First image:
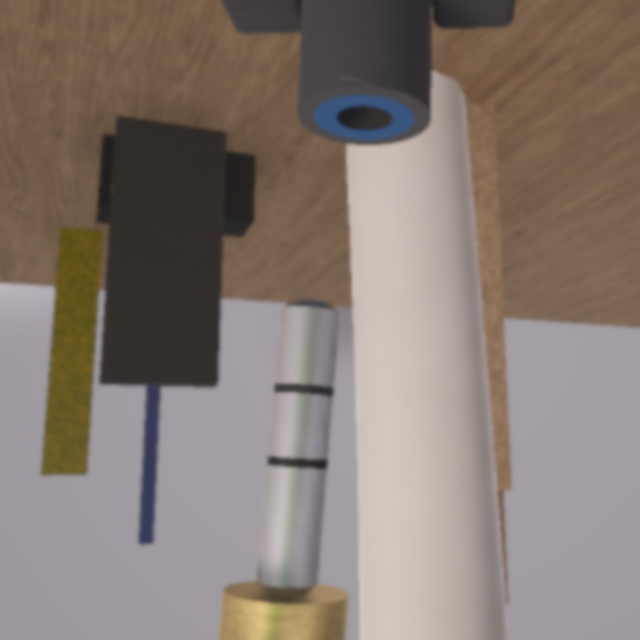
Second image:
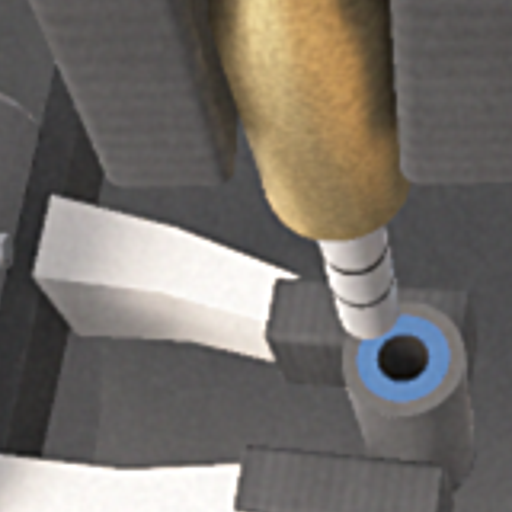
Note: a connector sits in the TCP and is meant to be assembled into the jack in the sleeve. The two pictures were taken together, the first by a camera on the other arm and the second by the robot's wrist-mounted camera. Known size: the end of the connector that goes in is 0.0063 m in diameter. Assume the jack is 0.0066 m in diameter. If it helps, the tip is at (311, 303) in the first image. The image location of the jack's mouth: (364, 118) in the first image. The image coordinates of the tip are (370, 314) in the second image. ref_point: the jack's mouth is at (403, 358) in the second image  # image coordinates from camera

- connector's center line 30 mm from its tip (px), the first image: (286, 591)
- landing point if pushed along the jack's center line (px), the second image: (390, 396)
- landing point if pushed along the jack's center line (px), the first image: (319, 116)
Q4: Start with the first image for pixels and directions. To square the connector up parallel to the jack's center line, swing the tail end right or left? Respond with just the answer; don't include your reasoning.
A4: right
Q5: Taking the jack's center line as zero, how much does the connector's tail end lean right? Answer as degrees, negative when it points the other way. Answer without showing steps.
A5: -3
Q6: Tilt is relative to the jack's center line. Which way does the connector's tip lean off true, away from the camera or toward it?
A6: Toward
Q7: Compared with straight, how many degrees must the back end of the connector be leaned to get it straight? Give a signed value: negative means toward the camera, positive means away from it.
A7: -2°
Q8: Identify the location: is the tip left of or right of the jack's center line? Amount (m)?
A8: left, 0.0052 m
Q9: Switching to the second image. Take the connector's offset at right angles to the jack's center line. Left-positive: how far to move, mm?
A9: -2.5 mm
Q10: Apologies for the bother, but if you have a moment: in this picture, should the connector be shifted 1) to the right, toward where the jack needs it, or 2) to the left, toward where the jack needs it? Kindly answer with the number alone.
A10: 1
